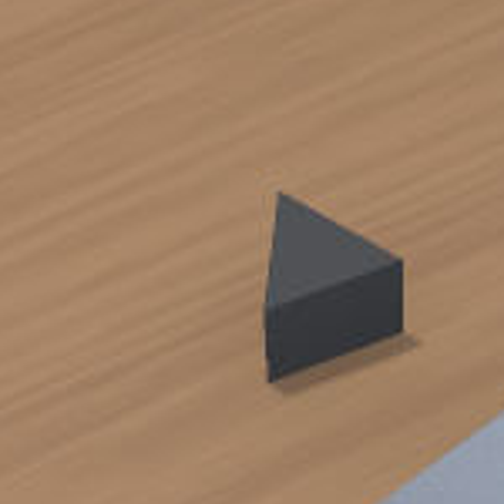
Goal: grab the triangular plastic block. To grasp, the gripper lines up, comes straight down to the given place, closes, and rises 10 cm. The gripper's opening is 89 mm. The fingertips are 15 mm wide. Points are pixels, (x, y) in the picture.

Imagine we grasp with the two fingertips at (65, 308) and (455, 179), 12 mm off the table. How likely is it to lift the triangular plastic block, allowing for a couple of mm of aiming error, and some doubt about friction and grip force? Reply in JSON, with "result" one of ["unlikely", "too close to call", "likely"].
{"result": "too close to call"}
